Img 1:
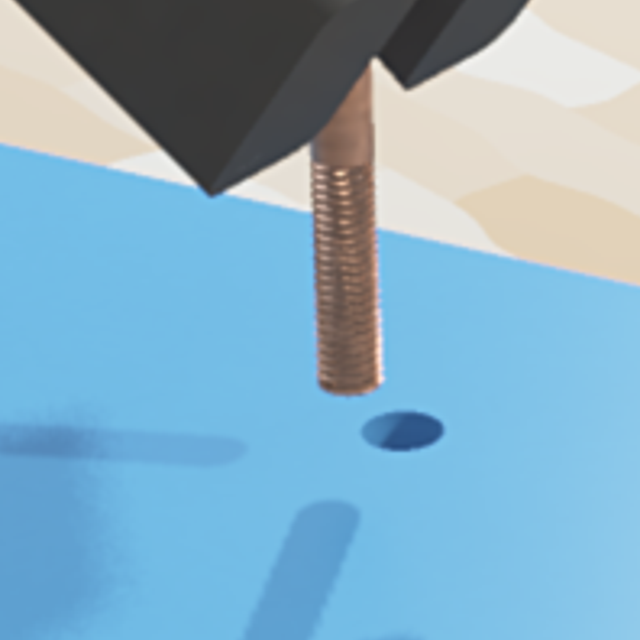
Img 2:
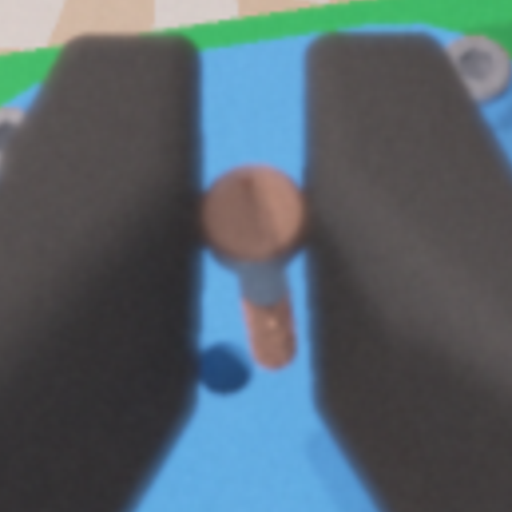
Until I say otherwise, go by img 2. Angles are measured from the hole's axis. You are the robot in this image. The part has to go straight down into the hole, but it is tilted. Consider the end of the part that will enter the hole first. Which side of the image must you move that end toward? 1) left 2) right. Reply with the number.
1
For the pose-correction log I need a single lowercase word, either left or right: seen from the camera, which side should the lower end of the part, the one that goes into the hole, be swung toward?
left
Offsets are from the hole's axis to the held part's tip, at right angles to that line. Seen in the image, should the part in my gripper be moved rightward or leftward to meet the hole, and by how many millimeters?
Leftward, 3.2 mm
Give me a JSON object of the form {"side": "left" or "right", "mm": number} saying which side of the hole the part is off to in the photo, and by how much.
{"side": "right", "mm": 3.2}
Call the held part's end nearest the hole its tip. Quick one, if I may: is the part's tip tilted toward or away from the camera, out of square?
Away
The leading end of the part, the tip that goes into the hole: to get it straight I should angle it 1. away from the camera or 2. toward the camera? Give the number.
2
